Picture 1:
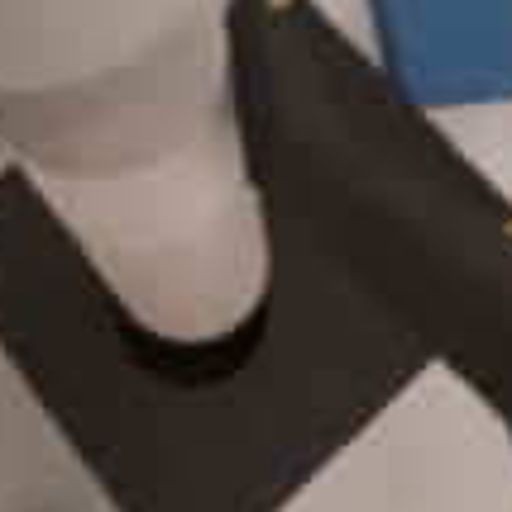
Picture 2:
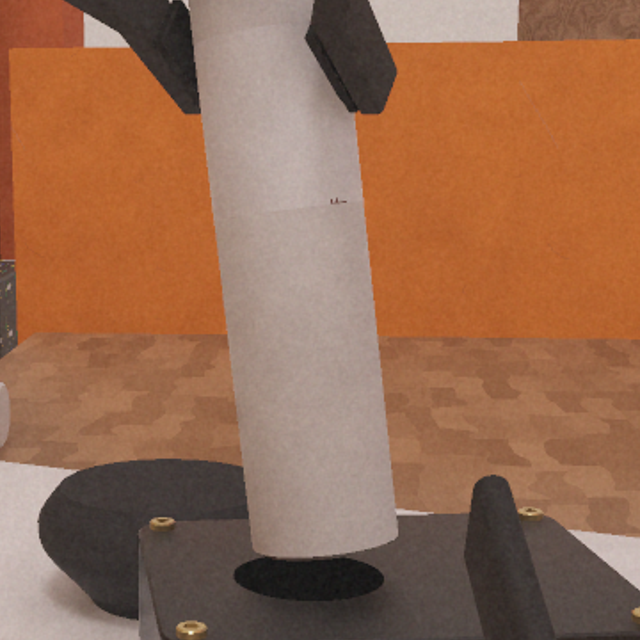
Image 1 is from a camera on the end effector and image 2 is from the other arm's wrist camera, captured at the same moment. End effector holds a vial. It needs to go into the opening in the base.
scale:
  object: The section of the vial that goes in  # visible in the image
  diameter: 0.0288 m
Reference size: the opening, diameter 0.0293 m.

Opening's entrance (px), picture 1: (190, 303)
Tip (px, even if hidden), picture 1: (190, 260)
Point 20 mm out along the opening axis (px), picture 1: (196, 281)
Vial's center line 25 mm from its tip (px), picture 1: (174, 224)
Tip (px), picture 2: (325, 545)
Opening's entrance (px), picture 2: (308, 576)
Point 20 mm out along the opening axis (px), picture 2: (310, 476)
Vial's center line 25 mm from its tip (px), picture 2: (311, 420)
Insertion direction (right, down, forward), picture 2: [0.01, 0.97, 0.23]
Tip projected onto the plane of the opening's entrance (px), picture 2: (325, 566)
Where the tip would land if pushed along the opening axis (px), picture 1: (188, 265)
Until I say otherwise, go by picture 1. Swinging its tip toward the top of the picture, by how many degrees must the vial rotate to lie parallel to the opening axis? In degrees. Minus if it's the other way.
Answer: 1
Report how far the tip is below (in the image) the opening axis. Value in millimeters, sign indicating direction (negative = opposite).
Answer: -7
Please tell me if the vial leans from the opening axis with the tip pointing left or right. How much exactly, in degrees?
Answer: Right, 9 degrees
